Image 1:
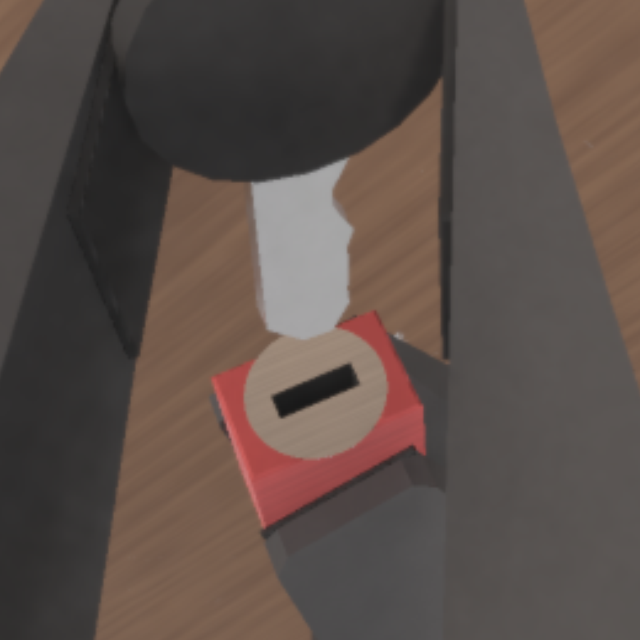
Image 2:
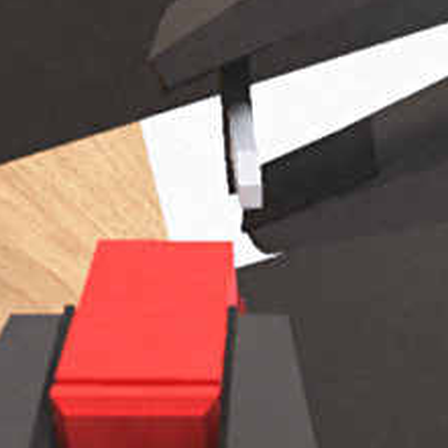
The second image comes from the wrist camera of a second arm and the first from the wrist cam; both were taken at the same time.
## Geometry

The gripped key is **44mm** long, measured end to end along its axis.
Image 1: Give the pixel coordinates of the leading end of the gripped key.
(312, 323)
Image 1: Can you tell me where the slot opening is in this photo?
(315, 390)
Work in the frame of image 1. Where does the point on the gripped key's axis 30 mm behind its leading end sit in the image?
(295, 58)
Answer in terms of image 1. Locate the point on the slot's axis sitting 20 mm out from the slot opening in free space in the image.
(296, 291)
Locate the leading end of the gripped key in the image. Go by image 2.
(250, 195)
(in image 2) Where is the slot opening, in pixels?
(173, 321)
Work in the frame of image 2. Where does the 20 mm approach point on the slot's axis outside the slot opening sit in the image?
(190, 220)
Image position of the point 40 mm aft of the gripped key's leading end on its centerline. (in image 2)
(232, 91)
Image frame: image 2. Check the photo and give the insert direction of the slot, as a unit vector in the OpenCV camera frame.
[0.00, 0.59, -0.81]
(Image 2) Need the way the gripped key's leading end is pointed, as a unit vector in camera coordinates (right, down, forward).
[0.11, 0.51, -0.86]
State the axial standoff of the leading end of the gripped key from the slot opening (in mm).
25.1 mm
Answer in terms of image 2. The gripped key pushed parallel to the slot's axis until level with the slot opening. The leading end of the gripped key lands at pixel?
(240, 317)
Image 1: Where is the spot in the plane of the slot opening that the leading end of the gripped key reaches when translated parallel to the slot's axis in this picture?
(335, 447)
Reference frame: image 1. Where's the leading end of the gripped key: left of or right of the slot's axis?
Right
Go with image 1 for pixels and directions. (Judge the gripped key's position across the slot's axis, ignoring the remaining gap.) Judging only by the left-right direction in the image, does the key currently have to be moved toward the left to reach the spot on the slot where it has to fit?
Yes
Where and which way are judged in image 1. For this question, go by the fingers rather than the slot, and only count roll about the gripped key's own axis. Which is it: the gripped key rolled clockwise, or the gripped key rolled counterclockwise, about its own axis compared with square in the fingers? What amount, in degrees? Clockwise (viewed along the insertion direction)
Counterclockwise, 25°
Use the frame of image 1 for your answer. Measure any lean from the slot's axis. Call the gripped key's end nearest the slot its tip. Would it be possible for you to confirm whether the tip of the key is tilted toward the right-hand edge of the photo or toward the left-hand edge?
It is tilted toward the left-hand edge.
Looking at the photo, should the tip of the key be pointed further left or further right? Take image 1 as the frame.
It should be pointed further right.
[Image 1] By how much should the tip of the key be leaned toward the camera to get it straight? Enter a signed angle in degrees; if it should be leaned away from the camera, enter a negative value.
-7°
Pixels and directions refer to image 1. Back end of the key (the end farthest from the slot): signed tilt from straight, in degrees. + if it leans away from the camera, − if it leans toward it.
7°
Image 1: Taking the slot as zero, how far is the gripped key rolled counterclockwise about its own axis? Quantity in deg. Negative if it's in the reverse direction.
-1
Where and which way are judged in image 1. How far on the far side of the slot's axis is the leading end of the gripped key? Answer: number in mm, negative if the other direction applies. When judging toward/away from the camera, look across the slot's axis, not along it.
-6.3
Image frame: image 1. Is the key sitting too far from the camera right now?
No
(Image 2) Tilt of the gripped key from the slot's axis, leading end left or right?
Right
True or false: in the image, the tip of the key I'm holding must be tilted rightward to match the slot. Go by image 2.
False
